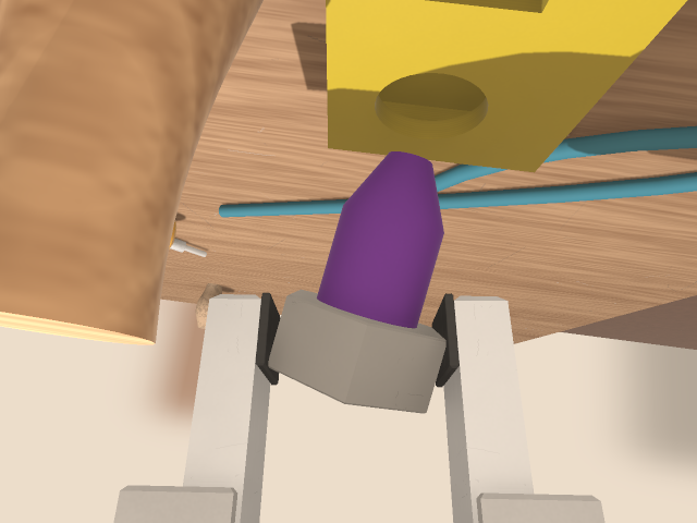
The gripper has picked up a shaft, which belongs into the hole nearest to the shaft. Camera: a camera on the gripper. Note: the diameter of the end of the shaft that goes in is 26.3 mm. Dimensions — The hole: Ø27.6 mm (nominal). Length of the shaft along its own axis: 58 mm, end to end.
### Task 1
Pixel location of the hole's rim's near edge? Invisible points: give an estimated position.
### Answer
[434, 73]

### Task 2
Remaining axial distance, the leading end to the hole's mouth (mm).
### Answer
11.4 mm

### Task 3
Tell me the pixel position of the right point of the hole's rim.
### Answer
[487, 111]

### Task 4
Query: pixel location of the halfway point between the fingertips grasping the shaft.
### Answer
[356, 308]

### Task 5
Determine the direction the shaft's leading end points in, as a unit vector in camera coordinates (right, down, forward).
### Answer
[0.28, -0.96, -0.02]

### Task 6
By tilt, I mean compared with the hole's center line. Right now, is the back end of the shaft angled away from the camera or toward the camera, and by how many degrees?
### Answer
Away from the camera, 15 degrees

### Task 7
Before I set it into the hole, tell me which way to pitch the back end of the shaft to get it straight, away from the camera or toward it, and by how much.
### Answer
Toward the camera by 15°

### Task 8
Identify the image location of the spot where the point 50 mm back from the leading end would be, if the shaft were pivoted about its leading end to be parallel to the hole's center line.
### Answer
[392, 359]

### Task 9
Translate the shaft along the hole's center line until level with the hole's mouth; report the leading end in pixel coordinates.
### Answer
[414, 119]

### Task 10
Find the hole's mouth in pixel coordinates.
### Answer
[430, 109]

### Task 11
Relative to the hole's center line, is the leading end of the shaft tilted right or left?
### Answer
right

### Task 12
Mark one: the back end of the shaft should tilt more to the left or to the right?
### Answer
right

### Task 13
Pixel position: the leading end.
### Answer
[410, 159]

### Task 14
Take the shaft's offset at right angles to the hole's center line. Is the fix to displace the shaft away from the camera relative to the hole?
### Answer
No

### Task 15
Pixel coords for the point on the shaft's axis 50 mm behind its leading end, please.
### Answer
[355, 349]
